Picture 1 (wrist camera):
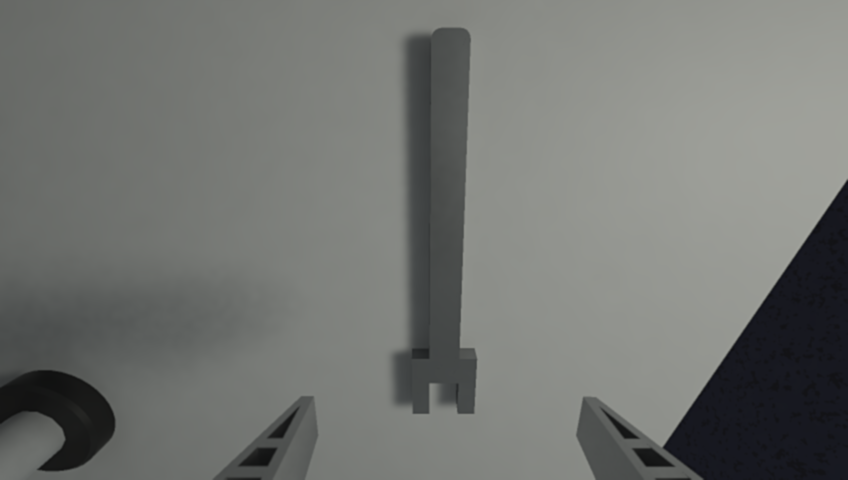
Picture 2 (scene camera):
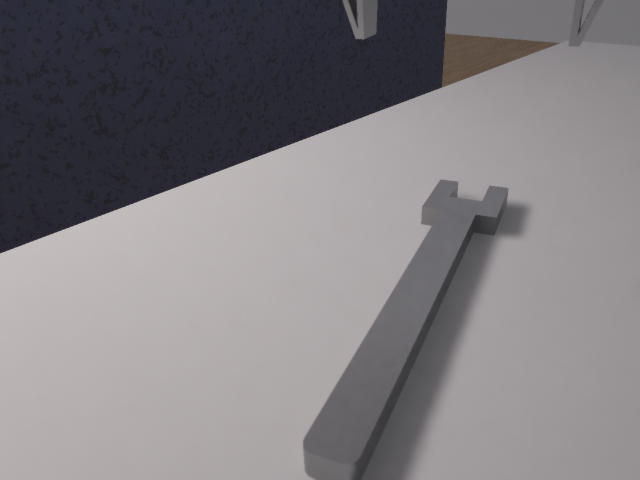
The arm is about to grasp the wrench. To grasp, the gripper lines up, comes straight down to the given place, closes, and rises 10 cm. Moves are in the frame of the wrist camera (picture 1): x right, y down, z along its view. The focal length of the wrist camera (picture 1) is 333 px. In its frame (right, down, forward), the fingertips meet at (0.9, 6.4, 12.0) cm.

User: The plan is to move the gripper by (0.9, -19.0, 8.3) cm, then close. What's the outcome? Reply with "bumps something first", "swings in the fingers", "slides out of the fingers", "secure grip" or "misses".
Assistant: swings in the fingers

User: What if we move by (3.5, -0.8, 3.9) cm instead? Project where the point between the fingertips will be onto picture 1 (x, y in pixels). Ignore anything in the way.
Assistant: (515, 357)

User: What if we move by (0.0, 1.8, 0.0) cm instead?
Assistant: (448, 465)

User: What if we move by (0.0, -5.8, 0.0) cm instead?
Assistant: (448, 255)

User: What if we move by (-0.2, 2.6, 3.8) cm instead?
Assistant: (438, 429)

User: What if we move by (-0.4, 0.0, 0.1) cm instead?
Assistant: (436, 414)

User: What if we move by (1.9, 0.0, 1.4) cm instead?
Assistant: (494, 398)

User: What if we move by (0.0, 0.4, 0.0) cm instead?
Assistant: (448, 427)

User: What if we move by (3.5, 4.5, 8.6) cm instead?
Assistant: (495, 416)
